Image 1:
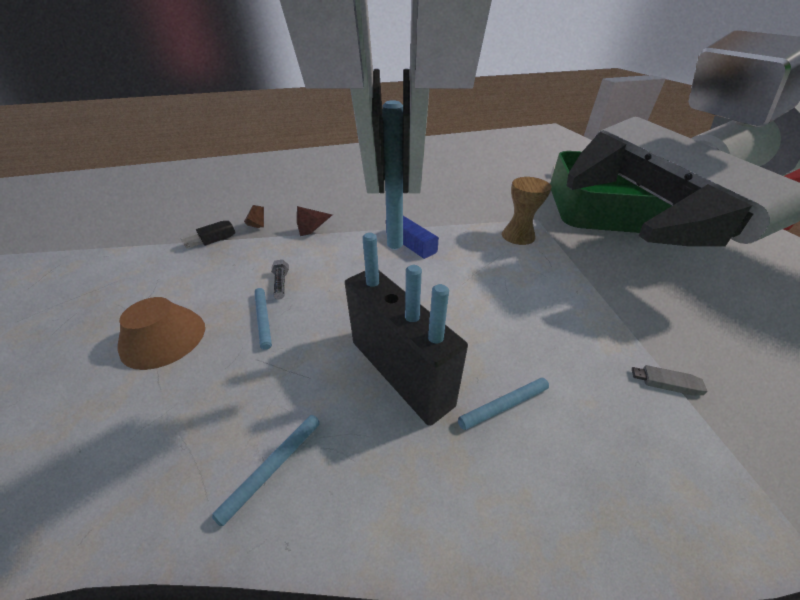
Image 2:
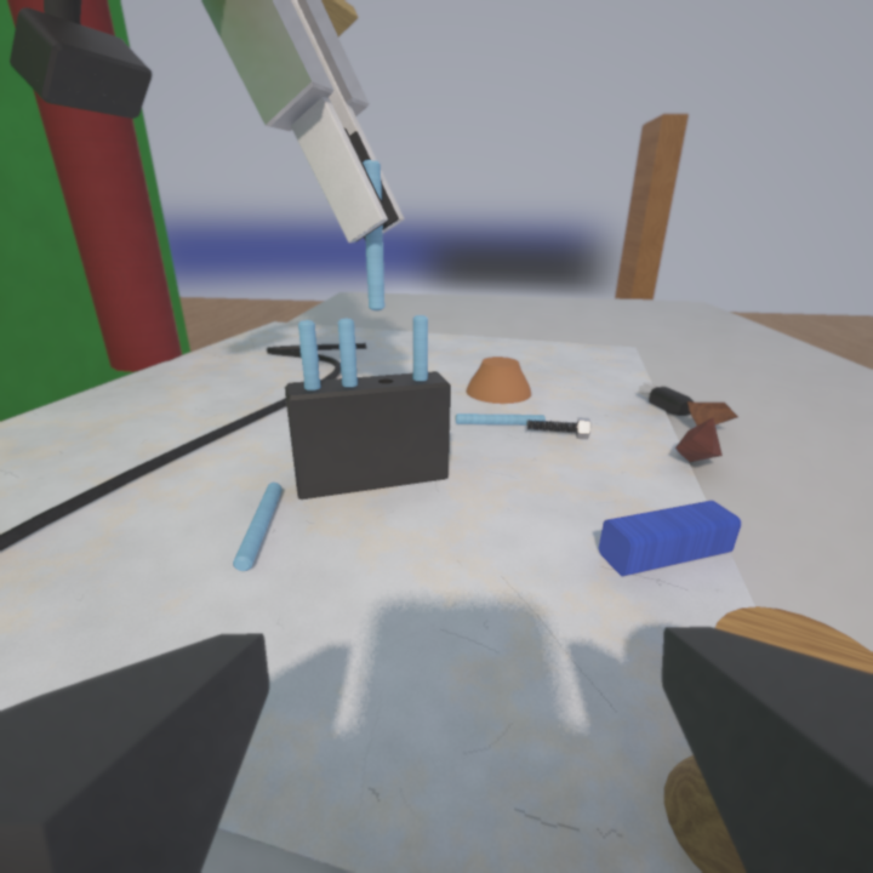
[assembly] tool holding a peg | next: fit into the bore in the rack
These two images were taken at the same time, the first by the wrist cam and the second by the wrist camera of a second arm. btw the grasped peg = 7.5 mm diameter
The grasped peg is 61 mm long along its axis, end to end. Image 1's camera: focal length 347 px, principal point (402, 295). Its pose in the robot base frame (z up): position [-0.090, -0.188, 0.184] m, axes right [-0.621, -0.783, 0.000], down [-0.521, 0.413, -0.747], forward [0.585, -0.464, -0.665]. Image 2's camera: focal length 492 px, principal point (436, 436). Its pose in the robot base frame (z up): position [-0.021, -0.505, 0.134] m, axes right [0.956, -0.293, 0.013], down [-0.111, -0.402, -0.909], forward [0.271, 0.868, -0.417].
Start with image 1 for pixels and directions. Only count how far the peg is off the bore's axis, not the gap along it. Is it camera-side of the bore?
Yes.

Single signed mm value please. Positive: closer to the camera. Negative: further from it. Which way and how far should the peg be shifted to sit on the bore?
-2.4

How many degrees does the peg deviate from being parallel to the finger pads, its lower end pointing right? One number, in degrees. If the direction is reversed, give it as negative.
0

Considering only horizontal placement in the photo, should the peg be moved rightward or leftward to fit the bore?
It should be moved leftward.

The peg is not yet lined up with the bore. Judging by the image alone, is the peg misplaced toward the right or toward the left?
Toward the right
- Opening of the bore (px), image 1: (391, 298)
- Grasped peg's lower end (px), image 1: (395, 246)
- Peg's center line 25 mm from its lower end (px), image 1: (394, 197)
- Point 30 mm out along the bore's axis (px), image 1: (390, 253)
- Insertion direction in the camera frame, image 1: [0.00, 0.75, 0.66]
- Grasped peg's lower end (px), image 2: (376, 309)
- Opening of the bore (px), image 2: (385, 381)
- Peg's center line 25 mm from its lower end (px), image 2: (374, 253)
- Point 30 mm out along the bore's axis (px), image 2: (384, 321)
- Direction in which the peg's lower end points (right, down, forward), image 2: [-0.01, 0.91, 0.42]
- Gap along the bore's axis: 35.8 mm
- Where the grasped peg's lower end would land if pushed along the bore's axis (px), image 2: (379, 382)
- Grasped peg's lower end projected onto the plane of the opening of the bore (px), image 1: (395, 301)
